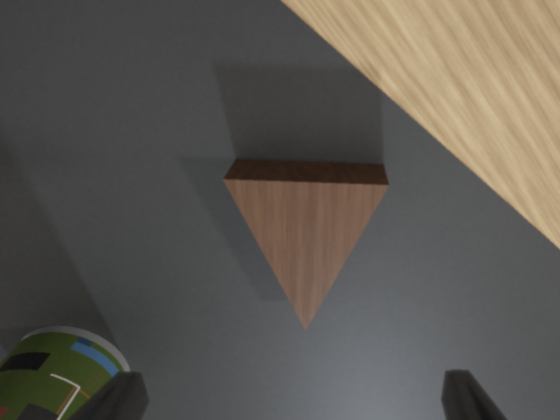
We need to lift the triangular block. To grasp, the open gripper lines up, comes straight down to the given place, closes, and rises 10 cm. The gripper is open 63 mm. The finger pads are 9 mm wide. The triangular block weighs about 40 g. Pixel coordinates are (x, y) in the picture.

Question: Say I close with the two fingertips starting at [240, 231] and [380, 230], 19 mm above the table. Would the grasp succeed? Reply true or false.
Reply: true
